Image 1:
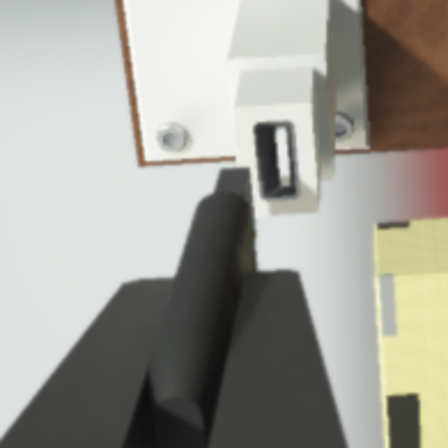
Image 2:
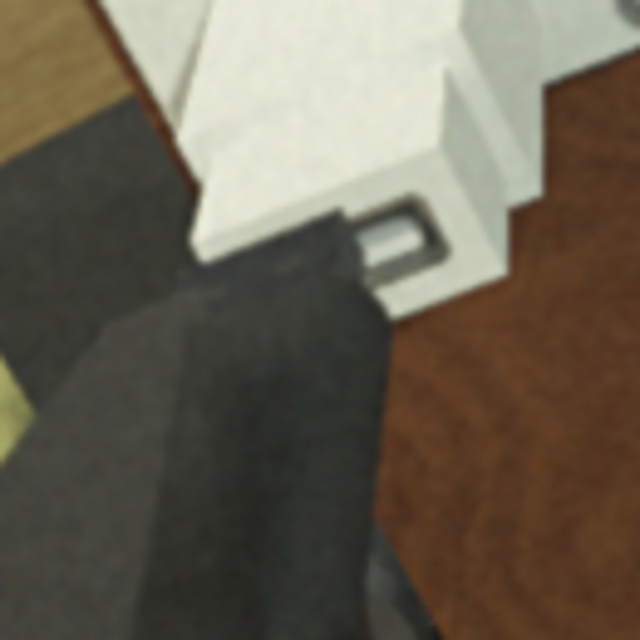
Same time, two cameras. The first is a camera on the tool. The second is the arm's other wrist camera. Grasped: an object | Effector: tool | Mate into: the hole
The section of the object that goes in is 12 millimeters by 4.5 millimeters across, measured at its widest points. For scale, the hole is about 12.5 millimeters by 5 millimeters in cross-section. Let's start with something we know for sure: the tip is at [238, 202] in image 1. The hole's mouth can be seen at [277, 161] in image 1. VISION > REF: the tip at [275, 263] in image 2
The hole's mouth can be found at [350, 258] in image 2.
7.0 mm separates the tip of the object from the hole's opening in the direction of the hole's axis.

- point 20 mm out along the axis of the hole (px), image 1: [268, 233]
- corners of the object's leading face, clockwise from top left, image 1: [219, 166], [250, 165], [257, 236], [227, 238]
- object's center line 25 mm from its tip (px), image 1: [214, 303]
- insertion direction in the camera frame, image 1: [-0.08, -0.37, 0.93]
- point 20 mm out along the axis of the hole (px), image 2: [329, 422]
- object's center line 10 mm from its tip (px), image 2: [259, 340]
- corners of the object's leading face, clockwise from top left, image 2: [179, 269], [341, 203], [369, 257], [209, 322]
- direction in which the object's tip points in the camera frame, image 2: [-0.07, -0.33, 0.94]
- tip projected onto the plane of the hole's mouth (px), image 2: [284, 211]
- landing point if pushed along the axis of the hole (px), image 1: [242, 178]

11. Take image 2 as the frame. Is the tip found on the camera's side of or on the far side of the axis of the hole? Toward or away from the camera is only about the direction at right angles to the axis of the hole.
camera's side

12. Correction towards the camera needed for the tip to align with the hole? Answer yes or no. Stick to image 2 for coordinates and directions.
no

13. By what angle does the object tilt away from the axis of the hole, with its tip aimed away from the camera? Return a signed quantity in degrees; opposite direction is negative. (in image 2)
2.2

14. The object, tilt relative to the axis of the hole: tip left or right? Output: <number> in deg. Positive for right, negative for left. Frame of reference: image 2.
0.6

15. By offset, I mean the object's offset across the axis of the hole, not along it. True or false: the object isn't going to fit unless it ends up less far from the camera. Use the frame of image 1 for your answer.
True
